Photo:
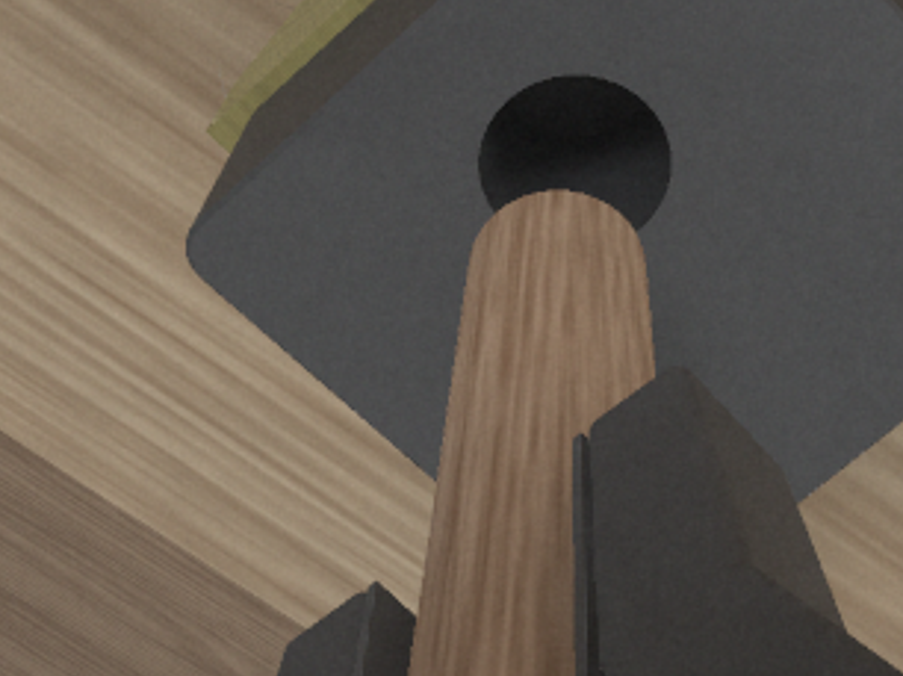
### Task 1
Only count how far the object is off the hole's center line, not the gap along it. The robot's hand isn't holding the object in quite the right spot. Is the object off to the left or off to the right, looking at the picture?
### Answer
It's off to the left.

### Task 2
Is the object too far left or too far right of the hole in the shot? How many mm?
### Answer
Left, 2 mm

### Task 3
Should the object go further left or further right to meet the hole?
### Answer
right

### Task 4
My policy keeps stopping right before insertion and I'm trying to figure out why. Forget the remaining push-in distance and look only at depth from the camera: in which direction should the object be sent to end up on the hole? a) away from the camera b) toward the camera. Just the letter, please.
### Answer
a

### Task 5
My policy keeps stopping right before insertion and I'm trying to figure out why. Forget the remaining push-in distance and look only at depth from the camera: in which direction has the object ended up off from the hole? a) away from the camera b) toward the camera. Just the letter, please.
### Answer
b

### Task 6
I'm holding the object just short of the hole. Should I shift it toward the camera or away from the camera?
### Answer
I should shift it away from the camera.
